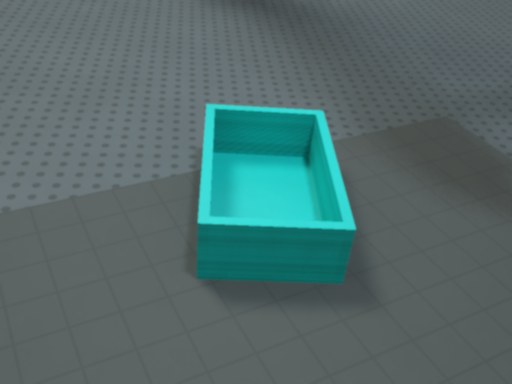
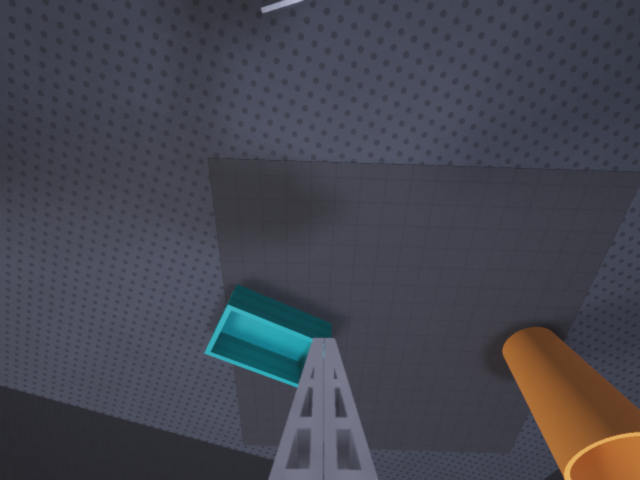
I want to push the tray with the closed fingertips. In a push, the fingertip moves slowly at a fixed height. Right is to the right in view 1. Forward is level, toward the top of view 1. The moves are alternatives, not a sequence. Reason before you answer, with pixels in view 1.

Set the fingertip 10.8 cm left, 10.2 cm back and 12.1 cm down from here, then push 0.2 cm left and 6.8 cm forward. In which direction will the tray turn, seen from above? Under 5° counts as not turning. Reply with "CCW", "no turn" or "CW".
Center of mass: [266, 191]
Path: [279, 369] to [268, 229]
The line of the push goes through the center of mass.
That leaves almost no lever to turn it.
Answer: no turn

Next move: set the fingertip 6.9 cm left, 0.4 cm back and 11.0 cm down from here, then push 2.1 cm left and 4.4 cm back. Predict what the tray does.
Center of mass: [266, 191]
Path: [362, 173] to [325, 235]
Looking along the push, its line passes 3.6 cm left of the center of mass.
Pushing on the left turns it clockwise.
Answer: It slides, and turns clockwise by about 15° (seen from above).

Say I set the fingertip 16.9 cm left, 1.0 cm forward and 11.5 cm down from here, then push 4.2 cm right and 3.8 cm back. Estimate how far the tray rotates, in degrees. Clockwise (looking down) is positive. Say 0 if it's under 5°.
Center of mass: [266, 191]
Path: [142, 150] to [229, 206]
Looking along the push, its line passes 2.4 cm right of the center of mass.
Pushing on the right turns it counterclockwise.
Answer: -24

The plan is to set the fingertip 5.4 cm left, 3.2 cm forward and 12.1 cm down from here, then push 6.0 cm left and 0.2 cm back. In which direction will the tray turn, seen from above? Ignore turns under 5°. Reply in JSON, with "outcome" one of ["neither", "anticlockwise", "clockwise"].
Center of mass: [266, 191]
Path: [376, 153] to [258, 147]
Looking along the push, its line passes 3.9 cm right of the center of mass.
Pushing on the right turns it counterclockwise.
Answer: {"outcome": "anticlockwise"}

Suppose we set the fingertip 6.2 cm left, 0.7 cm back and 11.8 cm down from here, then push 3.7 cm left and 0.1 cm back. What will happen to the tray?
Center of mass: [266, 191]
Path: [375, 192] to [294, 188]
The line of the push goes through the center of mass.
That leaves almost no lever to turn it.
Answer: It slides along with almost no turn.

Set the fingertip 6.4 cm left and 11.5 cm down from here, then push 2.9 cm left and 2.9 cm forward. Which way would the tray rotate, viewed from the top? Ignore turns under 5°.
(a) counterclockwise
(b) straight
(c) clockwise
Center of mass: [266, 191]
Path: [369, 177] to [301, 139]
Looking along the push, its line passes 4.0 cm right of the center of mass.
Pushing on the right turns it counterclockwise.
Answer: a

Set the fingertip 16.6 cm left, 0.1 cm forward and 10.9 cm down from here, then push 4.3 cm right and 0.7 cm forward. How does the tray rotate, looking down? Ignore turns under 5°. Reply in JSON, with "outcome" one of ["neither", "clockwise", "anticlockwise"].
Center of mass: [266, 191]
Path: [145, 149] to [242, 147]
Looking along the push, its line passes 1.9 cm left of the center of mass.
Pushing on the left turns it clockwise.
Answer: {"outcome": "clockwise"}

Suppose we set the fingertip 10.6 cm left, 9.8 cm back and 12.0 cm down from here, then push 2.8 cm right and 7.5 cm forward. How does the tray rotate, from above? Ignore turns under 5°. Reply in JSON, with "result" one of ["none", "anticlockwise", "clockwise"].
Center of mass: [266, 191]
Path: [286, 357] to [344, 216]
Looking along the push, its line passes 3.6 cm right of the center of mass.
Pushing on the right turns it counterclockwise.
Answer: {"result": "anticlockwise"}
